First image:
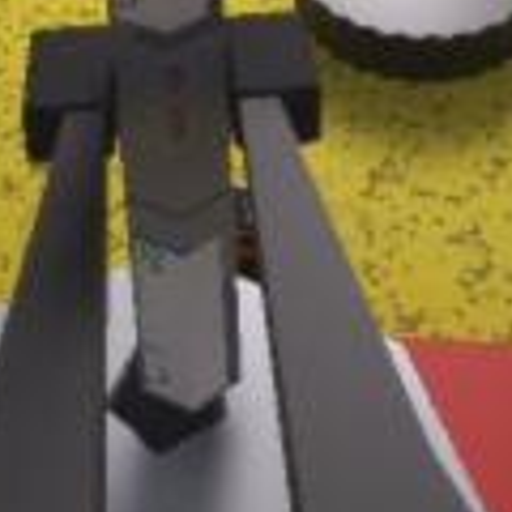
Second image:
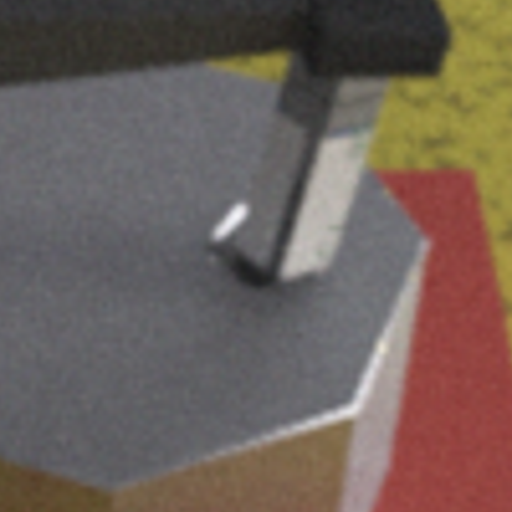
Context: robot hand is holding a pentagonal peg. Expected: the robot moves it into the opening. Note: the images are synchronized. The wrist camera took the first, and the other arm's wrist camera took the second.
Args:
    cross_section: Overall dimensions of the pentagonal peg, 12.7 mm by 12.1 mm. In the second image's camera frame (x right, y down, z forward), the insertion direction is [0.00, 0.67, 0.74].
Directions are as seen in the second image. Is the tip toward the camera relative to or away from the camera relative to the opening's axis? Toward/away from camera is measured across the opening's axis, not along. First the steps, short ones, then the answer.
The second image: tip at (281, 249), opening at (266, 246)
The first image: tip at (190, 371), opening at (167, 392)
Let g be the gap along the axis, d the offset away from the second image's camera, and s the offset to the right in the second image
s ≈ 2.0 mm
In the second image it looks -0.1 mm out along the axis: 0.73 g + 0.68 d = -0.1
In the first image it looks 3.3 mm across the axis (right is positive): -0.92 d + 0.39 s = 3.3
Solving: g = 2.4 mm, d = -2.7 mm
=> Toward
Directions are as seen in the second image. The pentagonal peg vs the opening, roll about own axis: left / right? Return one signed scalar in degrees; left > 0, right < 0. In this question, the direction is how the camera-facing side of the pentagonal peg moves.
-10
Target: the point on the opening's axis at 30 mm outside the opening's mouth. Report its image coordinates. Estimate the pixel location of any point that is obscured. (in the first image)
(147, 231)
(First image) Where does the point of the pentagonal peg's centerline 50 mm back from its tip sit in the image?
(167, 36)
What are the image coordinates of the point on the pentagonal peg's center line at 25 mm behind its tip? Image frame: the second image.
(326, 104)
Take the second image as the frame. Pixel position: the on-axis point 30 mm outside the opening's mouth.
(285, 71)
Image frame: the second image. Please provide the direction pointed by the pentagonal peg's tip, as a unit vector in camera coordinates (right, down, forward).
[-0.14, 0.67, 0.73]
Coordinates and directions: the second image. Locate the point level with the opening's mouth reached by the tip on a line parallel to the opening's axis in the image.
(279, 262)
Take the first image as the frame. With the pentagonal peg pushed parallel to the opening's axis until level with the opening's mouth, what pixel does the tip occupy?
(192, 382)
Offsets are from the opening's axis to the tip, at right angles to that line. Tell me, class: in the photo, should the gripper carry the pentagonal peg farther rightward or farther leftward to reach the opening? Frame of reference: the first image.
It should carry it farther leftward.
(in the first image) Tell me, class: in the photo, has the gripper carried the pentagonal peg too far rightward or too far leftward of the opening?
It has carried it too far rightward.
